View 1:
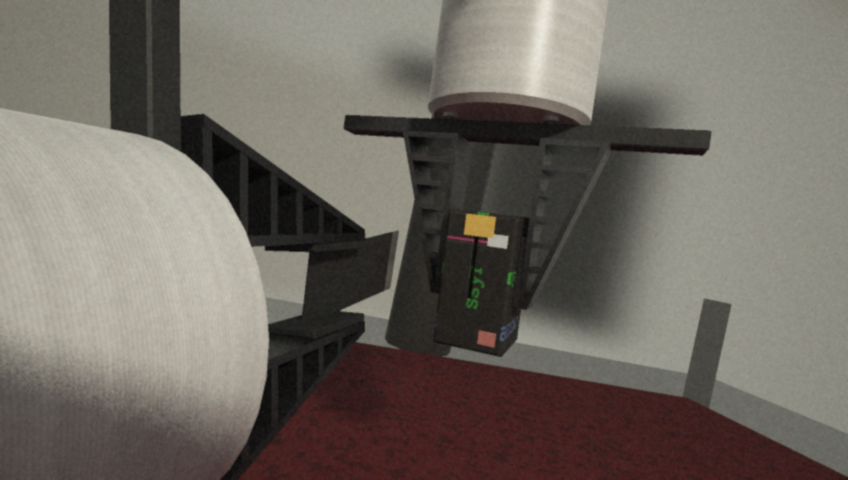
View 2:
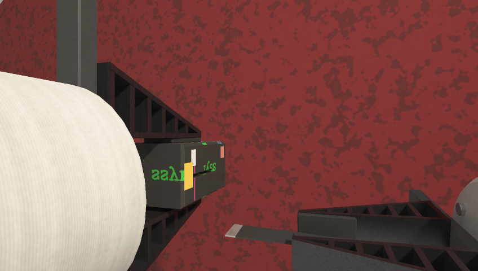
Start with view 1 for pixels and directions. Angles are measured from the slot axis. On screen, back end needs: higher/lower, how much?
Higher, 5°
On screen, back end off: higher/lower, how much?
Lower, 5°
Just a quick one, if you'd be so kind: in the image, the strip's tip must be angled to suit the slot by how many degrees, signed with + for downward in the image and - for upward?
+5°
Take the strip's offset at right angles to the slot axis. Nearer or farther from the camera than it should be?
farther
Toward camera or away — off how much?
21.3 mm away from the camera.
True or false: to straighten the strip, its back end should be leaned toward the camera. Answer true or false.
true
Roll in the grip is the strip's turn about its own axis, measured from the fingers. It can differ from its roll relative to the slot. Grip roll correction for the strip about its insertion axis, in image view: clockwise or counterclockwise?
counterclockwise
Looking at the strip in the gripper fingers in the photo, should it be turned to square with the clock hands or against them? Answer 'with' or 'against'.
against
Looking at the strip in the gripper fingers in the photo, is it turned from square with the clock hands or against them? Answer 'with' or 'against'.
with
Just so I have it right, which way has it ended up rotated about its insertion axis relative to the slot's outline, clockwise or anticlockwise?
Clockwise
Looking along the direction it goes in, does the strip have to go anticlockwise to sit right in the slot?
Yes
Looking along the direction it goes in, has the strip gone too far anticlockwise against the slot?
No
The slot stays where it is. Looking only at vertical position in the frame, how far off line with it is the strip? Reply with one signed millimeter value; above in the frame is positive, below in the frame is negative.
+7.8 mm
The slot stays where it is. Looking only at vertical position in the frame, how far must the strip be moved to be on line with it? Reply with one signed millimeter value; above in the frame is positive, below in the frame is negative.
-7.8 mm
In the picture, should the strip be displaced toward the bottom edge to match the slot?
Yes
